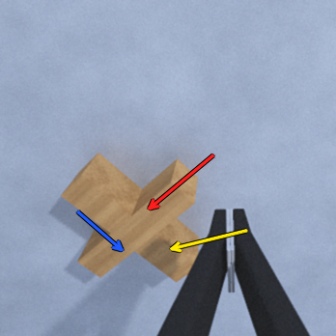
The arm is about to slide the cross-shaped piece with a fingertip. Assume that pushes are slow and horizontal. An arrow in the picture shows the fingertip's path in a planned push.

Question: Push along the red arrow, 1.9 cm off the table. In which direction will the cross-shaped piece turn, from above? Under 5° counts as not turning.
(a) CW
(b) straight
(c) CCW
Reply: b
